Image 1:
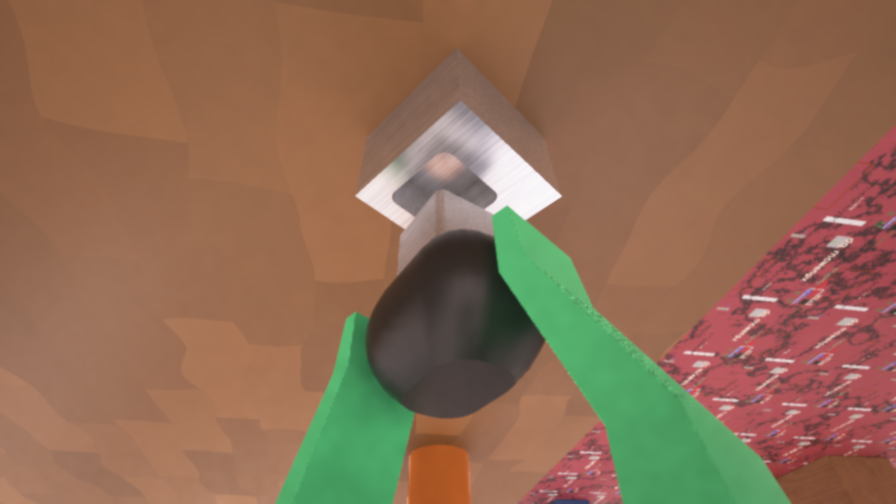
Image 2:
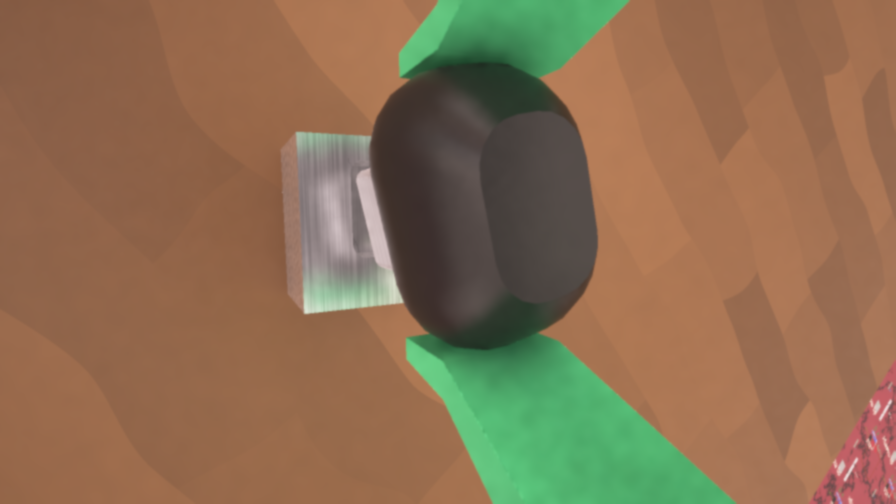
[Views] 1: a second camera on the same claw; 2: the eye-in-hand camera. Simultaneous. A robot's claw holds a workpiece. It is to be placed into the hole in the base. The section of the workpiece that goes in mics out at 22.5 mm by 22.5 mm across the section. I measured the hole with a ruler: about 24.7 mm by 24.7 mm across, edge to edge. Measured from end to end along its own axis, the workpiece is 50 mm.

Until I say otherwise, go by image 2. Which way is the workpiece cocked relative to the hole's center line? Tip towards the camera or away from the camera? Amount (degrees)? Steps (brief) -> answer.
Tip at (409, 210)
30 mm back along its center line: (472, 209)
If it were straight, that would be at (471, 209)
The difference has a component of 0.4 px away from the camera
At about 4.91 px/mm, that's 0.4 / 4.91 = 0.1 mm
Its tail end leans asin(0.1 / 30) = 0° that way
Answer: 0°
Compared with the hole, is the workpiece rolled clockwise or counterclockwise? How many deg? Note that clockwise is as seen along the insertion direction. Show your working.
Across its tip, its midline runs from (399, 165) to (419, 254)
Matched to the hole, that would run from (408, 165) to (410, 255)
So it's rolled about 12° counterclockwise
Answer: counterclockwise, 12°
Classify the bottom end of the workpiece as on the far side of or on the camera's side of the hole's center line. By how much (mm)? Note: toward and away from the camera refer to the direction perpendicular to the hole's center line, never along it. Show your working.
Image 2: tip at (409, 210), hole at (398, 208)
Image 1: tip at (451, 227), hole at (444, 197)
Let g be the gap along the axis, d the offset away from image 2's camera, and s the offset downward in image 2
s ≈ 0.6 mm
In image 2 it looks 2.7 mm out along the axis: 0.34 g + 0.94 d - 0.01 s = 2.7
In image 1 it looks 8.7 mm out along the axis: 0.64 g - 0.54 d - 0.55 s = 8.7
Solving: g = 12.7 mm, d = -1.7 mm
Answer: camera's side, 1.7 mm
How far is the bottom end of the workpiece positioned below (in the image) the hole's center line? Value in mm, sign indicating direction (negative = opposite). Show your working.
Tip at (409, 210), hole at (398, 208)
Gap along the axis ≈ 12.6 mm
Pushed straight in, it lands at (392, 211)
Its miss has a component of 2.2 px down in the image
Scale that way ≈ 3.83 px/mm
Offset = 2.2 / 3.83 = 0.6 mm
Answer: 0.6
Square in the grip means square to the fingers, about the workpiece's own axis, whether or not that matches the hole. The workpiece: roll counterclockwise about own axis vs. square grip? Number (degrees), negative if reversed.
12
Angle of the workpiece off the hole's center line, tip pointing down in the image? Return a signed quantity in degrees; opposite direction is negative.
0
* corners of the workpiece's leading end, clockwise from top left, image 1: (439, 186), (503, 219), (460, 262), (399, 236)
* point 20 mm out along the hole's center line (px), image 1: (445, 244)
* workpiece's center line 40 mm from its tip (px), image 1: (455, 350)
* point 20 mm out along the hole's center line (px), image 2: (429, 207)
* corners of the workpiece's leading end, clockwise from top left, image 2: (355, 174), (440, 157), (457, 242), (377, 266)
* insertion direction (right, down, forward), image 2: [-0.44, -0.07, 0.89]
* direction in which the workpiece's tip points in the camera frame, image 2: [-0.45, -0.08, 0.89]
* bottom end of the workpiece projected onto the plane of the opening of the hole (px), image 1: (450, 199)
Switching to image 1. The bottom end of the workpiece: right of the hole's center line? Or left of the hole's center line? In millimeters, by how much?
right, 1.6 mm
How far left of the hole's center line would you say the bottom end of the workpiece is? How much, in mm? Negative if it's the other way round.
-1.6
